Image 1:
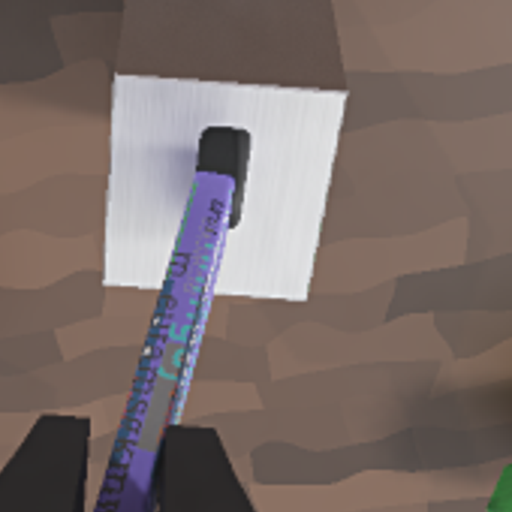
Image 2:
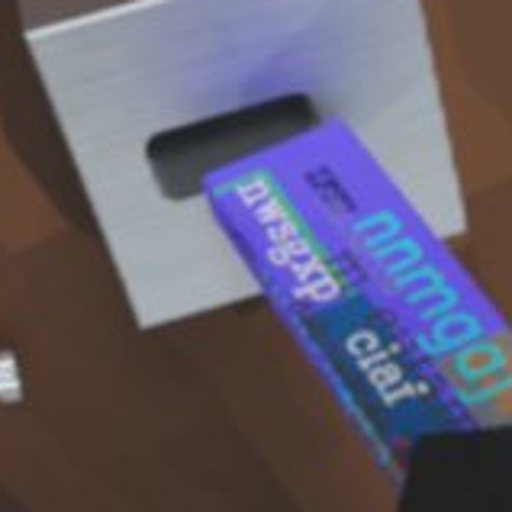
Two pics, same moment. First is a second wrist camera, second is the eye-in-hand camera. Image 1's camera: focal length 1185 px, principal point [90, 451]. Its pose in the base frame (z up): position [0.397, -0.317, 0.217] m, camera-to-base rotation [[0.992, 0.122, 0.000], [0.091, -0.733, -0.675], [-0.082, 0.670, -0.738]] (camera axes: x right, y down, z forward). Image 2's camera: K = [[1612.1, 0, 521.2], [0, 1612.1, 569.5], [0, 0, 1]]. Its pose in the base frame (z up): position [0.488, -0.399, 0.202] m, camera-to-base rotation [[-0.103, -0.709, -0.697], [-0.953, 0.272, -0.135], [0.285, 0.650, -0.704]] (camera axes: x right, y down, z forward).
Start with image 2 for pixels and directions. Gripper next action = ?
Tilt the held block's rear end 11 degrees to the left and 10 degrees toward the viewer, pivoting on its leading end. Shift the held block 3.1 mm to the left and 1.3 mm toward the viewer. Then push it straight in.
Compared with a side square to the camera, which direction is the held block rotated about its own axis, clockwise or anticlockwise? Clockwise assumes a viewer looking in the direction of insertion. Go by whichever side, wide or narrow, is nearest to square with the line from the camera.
Clockwise
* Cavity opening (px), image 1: [220, 179]
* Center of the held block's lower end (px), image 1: [210, 212]
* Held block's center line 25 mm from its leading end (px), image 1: [176, 333]
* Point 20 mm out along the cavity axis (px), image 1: [220, 252]
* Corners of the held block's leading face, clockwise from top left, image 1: [195, 168], [235, 175], [224, 252], [188, 246]
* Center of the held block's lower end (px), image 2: [278, 168]
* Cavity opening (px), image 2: [236, 147]
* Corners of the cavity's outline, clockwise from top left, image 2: [138, 137], [310, 87], [329, 157], [163, 206]
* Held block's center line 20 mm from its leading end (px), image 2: [368, 290]
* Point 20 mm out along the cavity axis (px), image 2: [272, 253]
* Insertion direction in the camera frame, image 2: [-0.29, -0.65, 0.70]
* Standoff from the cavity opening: 4.2 mm
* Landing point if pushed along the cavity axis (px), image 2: [271, 148]
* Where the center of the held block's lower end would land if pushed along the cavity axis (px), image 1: [210, 197]
